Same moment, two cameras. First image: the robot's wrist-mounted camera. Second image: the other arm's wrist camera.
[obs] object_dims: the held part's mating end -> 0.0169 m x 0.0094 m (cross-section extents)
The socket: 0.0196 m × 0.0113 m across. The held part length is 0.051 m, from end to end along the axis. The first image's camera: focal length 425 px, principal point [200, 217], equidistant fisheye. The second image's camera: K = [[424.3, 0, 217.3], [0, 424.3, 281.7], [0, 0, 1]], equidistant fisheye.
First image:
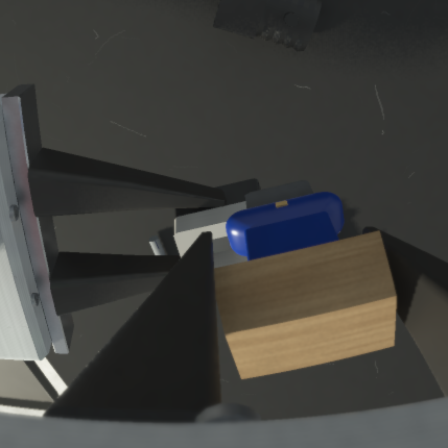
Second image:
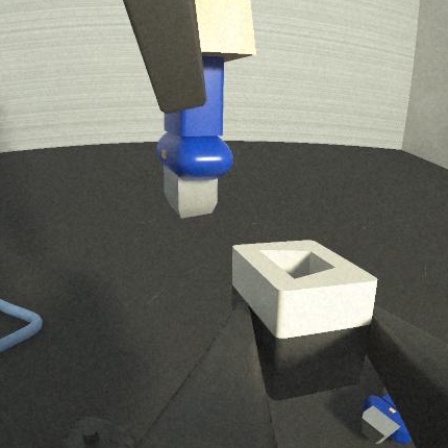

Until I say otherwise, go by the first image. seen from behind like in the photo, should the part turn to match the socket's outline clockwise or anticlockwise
clockwise

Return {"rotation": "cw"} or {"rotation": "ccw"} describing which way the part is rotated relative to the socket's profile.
{"rotation": "ccw"}

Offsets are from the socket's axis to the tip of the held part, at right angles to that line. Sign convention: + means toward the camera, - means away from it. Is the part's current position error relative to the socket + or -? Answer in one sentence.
The error is +.

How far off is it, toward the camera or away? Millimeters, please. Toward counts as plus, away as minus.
+19.1 mm

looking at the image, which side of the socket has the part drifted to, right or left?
right

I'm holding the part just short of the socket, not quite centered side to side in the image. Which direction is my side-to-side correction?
Leftward.

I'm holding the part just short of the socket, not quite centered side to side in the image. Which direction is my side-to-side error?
Rightward.

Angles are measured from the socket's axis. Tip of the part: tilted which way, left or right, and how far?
3° to the right

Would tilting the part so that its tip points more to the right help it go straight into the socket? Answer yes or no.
no
